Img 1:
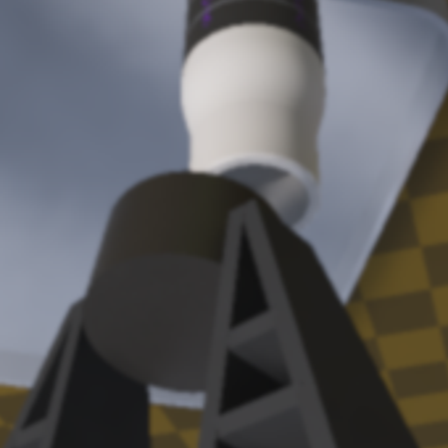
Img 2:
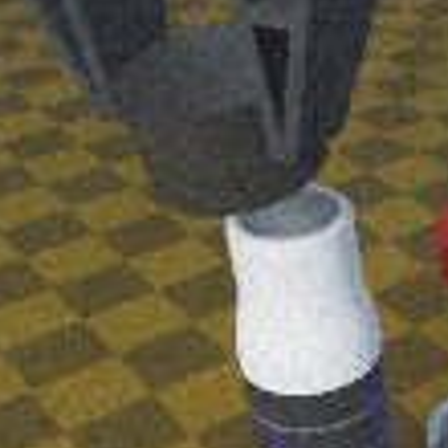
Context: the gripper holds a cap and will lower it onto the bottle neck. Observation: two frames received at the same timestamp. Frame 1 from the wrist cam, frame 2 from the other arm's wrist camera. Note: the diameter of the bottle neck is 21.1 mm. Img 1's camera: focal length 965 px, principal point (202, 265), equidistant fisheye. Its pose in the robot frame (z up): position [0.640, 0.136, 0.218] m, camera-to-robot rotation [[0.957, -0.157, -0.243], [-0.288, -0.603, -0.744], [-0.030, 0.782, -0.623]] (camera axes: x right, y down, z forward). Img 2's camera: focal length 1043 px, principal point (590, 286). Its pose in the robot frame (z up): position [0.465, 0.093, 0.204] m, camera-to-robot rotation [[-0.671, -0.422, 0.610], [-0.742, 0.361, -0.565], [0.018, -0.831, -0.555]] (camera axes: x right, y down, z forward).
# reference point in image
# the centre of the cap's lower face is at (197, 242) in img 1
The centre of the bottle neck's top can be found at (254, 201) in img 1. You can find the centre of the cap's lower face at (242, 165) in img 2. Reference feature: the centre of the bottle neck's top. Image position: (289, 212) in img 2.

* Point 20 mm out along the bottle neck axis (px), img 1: (255, 304)
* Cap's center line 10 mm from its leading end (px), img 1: (187, 291)
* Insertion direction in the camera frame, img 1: [0.03, -0.78, 0.62]
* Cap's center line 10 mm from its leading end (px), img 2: (221, 110)
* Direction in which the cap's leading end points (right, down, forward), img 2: [0.07, 0.74, 0.67]
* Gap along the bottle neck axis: 14 mm
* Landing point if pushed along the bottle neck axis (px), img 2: (257, 245)
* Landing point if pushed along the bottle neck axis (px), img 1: (200, 170)
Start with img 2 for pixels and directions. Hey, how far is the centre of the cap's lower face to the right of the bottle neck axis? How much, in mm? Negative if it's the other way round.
-6
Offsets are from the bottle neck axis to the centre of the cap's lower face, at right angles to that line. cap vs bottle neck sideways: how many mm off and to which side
6 mm, left
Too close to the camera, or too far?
Too close.
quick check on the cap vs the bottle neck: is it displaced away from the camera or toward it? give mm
toward the camera, 9 mm
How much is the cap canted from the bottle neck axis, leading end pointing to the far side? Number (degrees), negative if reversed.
+6
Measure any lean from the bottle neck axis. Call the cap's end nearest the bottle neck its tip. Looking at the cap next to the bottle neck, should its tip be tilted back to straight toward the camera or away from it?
Its tip should be tilted back toward the camera.
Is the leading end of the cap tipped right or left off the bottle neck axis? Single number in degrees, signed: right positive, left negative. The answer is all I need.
+8
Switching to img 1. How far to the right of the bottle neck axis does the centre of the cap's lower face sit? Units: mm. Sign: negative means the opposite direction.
-9
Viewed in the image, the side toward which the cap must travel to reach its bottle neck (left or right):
Right
